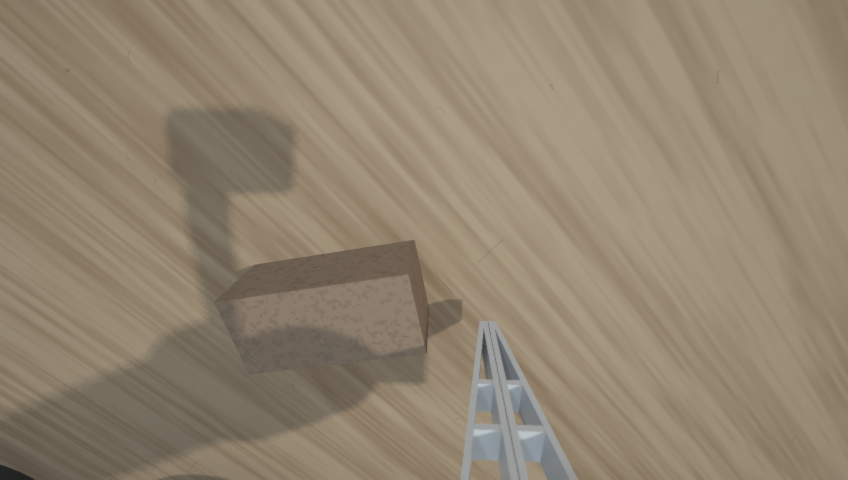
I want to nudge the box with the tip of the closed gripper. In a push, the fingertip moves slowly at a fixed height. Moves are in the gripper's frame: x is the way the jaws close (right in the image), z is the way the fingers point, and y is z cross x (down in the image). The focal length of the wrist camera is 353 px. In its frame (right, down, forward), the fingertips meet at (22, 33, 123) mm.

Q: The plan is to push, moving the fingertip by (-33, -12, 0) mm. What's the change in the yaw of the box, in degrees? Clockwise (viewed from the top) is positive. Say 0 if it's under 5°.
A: -6

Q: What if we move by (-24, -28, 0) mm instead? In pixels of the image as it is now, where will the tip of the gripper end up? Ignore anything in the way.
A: (418, 260)
